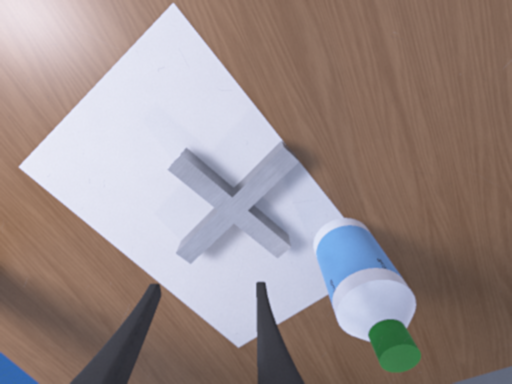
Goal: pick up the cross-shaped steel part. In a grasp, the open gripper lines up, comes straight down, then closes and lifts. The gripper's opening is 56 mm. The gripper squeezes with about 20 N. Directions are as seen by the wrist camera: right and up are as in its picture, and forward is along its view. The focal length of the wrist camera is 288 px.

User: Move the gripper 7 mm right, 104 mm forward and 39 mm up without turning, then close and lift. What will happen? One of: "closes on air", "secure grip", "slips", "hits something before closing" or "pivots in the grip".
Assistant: closes on air
